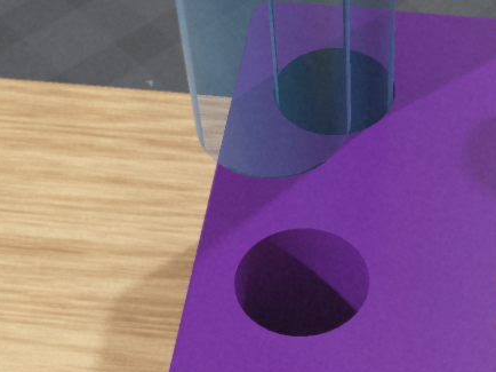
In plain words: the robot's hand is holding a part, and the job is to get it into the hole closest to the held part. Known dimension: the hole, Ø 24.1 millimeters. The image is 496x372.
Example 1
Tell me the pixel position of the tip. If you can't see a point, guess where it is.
[273, 124]

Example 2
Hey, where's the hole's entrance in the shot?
[302, 280]

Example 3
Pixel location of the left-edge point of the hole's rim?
[234, 285]

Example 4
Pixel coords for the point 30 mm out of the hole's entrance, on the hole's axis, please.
[294, 167]

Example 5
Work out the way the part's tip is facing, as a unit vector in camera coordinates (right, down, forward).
[-0.02, 0.56, 0.83]

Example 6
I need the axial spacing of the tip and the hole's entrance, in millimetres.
40.8

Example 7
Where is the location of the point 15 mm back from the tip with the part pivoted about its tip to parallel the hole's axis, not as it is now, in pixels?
[267, 50]

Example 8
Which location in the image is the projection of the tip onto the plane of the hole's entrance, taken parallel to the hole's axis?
[287, 285]

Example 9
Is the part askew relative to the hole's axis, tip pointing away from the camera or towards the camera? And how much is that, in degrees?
0 deg

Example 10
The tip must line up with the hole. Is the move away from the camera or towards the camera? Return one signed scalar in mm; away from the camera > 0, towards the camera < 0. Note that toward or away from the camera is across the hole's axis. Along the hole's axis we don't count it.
0.8

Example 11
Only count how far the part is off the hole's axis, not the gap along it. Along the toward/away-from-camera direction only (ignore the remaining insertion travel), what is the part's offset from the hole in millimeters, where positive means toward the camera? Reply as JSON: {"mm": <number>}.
{"mm": 0.8}
